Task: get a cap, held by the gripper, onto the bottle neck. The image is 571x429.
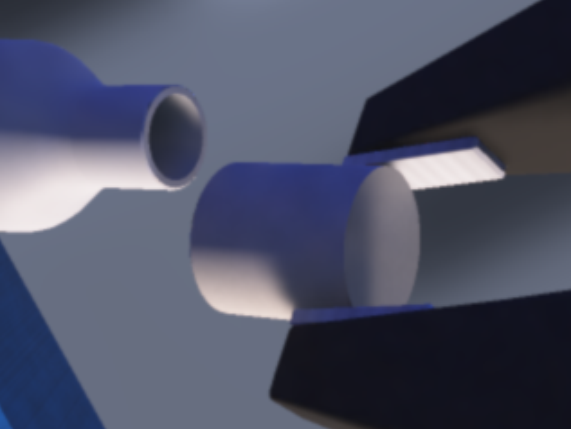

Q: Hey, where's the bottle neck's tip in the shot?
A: [176, 137]
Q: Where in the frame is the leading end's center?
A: [234, 237]
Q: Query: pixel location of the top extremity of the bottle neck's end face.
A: [179, 84]
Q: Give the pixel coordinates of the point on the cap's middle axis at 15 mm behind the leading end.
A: [364, 245]
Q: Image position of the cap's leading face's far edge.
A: [276, 235]
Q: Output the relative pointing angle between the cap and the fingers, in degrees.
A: 15 degrees
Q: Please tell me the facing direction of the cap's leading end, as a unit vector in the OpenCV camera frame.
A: [-0.89, -0.01, 0.46]
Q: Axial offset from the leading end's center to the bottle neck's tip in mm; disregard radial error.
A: 4.2 mm
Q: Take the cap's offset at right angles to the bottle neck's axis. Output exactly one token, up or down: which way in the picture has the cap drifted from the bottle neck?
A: down
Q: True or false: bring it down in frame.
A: False
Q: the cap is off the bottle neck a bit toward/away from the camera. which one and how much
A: away, 4.7 mm
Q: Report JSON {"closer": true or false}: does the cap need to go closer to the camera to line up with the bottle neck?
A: {"closer": true}
